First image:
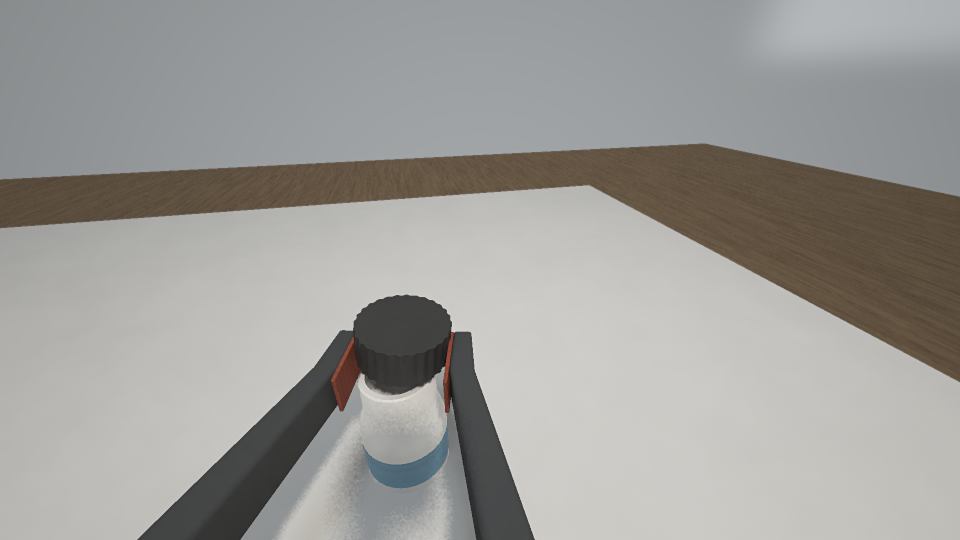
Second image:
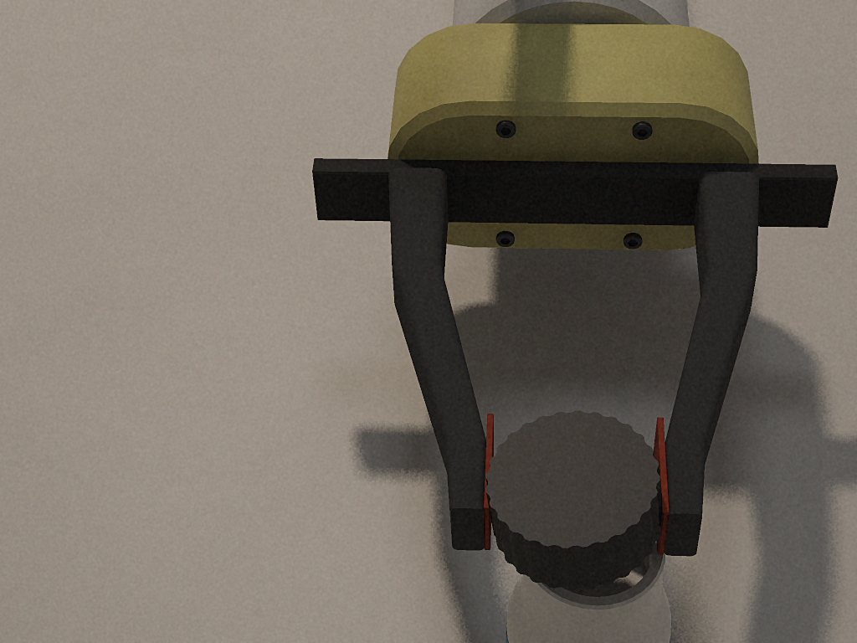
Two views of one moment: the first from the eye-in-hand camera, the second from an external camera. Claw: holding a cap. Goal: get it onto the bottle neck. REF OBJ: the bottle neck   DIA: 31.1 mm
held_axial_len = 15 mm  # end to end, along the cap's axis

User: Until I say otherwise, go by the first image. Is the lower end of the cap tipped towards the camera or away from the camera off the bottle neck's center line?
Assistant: Away
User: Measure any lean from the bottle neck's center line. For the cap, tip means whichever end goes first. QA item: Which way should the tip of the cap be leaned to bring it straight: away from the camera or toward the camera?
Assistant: The tip should be leaned 3° toward the camera.
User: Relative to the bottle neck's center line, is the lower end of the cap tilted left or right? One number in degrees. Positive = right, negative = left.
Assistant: -6
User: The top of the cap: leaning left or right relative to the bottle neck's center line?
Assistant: Right
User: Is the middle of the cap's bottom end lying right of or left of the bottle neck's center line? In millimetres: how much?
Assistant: Right, 4.0 mm
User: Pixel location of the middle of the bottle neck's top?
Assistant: [396, 371]
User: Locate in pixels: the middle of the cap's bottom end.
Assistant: [403, 351]
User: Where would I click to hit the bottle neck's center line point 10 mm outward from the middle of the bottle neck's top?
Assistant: [393, 352]
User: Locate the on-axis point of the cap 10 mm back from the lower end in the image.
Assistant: [403, 331]
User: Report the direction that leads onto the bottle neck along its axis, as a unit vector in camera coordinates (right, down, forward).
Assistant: [0.01, 0.88, 0.48]
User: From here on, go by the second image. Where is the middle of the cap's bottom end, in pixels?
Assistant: [577, 519]
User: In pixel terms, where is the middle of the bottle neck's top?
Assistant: [594, 547]
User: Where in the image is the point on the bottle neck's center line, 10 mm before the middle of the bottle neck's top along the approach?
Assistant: [596, 520]
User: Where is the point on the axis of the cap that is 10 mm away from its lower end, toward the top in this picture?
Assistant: [573, 490]
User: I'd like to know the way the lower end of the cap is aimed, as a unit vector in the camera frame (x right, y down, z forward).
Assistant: [0.14, 0.69, 0.71]
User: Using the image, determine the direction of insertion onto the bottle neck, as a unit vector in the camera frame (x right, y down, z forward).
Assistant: [0.03, 0.68, 0.73]
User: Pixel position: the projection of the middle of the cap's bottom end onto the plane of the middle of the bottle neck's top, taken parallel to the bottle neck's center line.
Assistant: [575, 547]
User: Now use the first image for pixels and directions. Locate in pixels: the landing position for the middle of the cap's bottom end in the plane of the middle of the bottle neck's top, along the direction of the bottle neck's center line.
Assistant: [406, 370]
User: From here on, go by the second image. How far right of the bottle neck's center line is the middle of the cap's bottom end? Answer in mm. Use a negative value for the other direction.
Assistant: -4.1
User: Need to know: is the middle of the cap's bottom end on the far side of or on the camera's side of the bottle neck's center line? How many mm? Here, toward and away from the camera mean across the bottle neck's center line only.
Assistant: Camera's side, 0.5 mm
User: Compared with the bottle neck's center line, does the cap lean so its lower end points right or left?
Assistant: Right
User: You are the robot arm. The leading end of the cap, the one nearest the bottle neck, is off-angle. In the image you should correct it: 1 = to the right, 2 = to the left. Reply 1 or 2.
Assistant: 2
